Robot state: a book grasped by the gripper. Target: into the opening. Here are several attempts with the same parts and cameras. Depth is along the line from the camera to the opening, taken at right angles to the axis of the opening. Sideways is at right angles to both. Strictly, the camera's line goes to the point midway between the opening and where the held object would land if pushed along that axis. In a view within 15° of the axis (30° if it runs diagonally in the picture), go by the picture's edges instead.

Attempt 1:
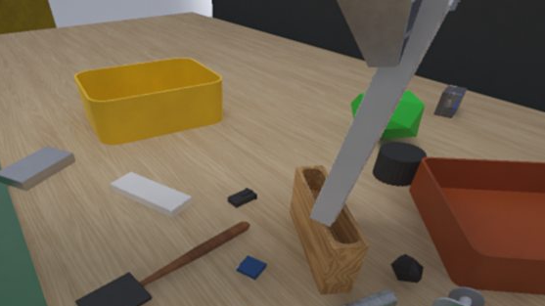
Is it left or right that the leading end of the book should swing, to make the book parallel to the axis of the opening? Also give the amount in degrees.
Right, 11 deg
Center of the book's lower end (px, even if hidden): (339, 188)
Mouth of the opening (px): (327, 200)
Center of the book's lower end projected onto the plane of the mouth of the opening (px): (336, 200)

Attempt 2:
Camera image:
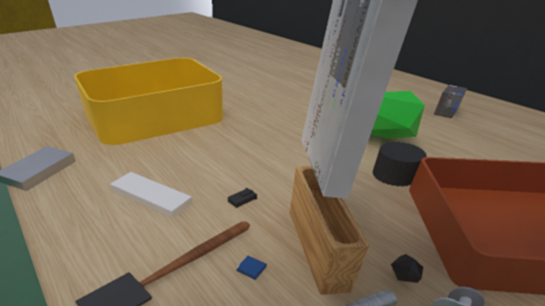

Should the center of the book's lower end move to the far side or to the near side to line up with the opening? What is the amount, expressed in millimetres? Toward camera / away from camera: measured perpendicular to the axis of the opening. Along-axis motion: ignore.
Far side, 3.8 mm

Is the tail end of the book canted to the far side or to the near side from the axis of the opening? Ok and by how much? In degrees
Far side, 8 deg

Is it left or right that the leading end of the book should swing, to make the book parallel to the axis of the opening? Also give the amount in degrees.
Right, 4 deg
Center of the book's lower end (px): (320, 164)
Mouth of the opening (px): (327, 200)
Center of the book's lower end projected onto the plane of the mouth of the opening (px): (313, 201)

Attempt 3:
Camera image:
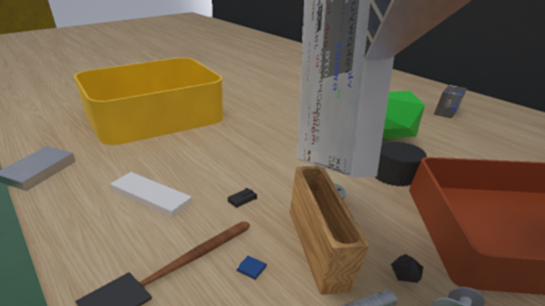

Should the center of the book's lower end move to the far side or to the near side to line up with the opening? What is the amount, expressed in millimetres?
Far side, 1.7 mm

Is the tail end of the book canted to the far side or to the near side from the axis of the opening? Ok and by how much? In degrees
Far side, 20 deg

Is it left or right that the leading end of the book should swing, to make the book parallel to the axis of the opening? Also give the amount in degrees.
Left, 7 deg
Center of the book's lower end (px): (328, 166)
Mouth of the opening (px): (327, 200)
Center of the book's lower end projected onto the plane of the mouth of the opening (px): (321, 200)

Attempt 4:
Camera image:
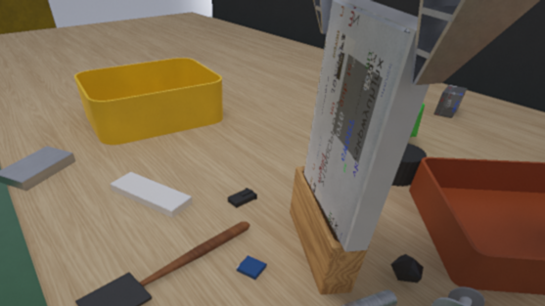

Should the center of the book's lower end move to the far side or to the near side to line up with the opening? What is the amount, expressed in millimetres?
Far side, 8.2 mm

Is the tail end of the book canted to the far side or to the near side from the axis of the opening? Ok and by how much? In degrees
0 deg

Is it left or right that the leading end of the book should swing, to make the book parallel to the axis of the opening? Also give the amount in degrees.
0 deg
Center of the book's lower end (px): (330, 206)
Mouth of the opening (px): (327, 200)
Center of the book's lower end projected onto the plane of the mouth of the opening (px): (330, 207)

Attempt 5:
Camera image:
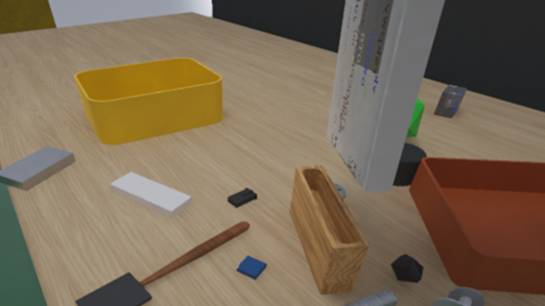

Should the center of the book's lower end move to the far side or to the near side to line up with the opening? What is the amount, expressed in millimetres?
Far side, 6.8 mm

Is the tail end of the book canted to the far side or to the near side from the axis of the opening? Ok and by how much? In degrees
Far side, 7 deg

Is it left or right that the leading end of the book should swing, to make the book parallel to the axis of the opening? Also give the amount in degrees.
Left, 4 deg
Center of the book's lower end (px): (352, 158)
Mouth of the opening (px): (327, 200)
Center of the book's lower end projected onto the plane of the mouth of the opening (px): (339, 208)

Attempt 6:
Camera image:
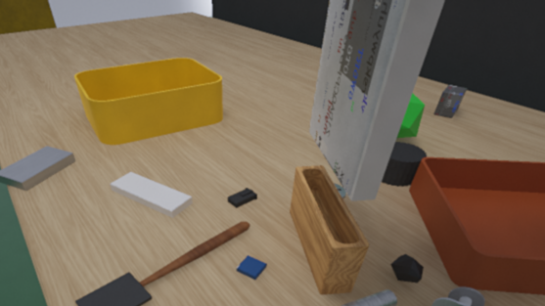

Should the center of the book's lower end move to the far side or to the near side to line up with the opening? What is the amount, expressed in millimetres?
0.0 mm

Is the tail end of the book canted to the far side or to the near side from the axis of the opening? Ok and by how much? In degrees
0 deg

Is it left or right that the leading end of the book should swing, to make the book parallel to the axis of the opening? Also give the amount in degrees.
0 deg
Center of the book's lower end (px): (336, 160)
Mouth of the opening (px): (327, 200)
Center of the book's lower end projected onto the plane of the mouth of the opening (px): (327, 200)

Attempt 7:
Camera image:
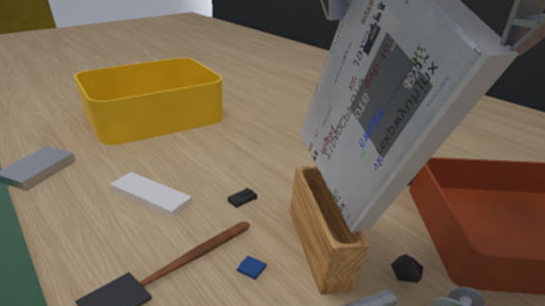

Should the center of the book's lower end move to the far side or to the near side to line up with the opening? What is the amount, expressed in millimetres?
Near side, 5.6 mm

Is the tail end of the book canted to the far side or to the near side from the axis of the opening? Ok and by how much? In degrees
Near side, 13 deg

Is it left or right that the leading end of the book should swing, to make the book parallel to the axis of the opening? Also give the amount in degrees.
Right, 12 deg
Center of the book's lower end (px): (331, 176)
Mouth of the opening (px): (327, 200)
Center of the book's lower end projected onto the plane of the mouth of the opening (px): (327, 195)

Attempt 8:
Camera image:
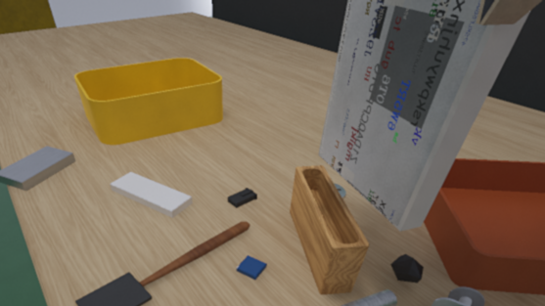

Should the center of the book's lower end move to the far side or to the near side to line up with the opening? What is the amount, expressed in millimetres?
Far side, 9.3 mm

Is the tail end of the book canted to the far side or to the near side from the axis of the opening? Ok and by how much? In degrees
0 deg

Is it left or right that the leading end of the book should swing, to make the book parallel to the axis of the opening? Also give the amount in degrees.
0 deg
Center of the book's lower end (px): (362, 185)
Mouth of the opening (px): (327, 200)
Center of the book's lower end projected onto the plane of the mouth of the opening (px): (353, 213)
